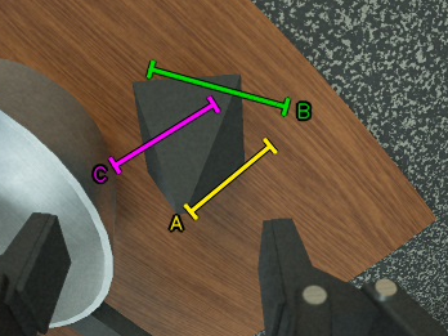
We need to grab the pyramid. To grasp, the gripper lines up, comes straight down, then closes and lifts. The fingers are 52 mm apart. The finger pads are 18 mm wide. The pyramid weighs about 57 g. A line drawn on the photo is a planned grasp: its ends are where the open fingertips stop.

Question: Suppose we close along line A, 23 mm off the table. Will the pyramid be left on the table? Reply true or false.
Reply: true
